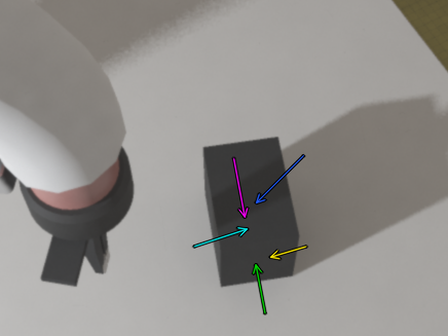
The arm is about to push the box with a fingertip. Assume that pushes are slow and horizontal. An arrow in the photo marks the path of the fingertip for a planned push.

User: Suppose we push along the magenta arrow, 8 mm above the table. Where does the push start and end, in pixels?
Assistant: From [233, 158] to [244, 216]

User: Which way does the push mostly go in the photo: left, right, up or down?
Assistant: down

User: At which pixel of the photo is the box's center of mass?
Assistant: [248, 213]

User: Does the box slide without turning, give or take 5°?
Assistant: Yes.
